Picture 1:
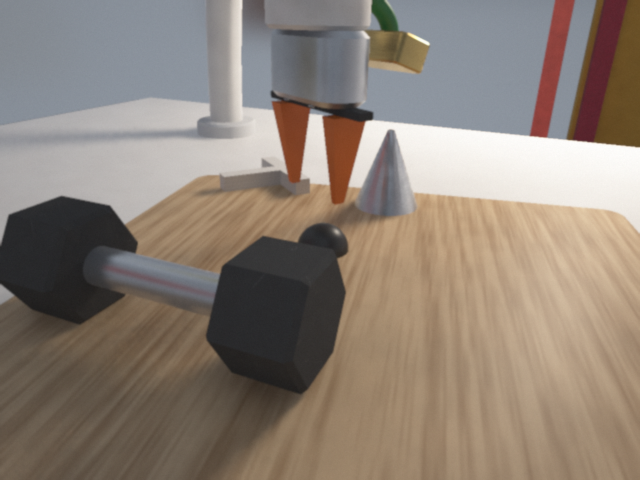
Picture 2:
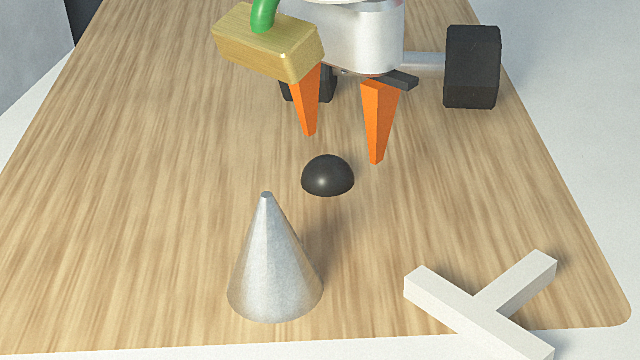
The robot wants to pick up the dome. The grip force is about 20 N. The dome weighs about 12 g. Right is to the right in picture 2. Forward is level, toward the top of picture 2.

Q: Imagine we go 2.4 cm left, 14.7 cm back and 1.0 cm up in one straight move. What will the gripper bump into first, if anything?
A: The solid steel cone
